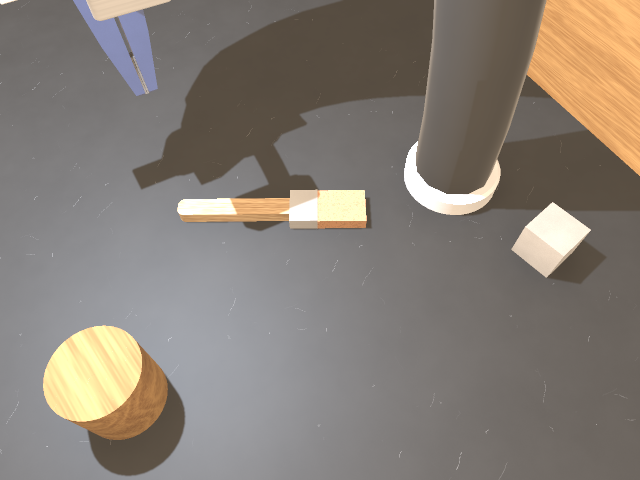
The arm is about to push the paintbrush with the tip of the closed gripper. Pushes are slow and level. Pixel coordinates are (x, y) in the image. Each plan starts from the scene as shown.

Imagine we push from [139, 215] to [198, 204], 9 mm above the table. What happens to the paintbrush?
It slides along with almost no turn.

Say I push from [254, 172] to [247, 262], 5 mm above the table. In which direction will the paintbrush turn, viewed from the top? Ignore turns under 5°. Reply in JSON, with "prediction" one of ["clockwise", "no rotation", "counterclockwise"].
{"prediction": "counterclockwise"}

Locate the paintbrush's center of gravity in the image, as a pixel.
[285, 209]

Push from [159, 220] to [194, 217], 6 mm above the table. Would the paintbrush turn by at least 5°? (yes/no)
no

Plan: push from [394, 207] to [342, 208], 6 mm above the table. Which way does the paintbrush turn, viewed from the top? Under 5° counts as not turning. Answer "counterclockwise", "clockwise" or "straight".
straight
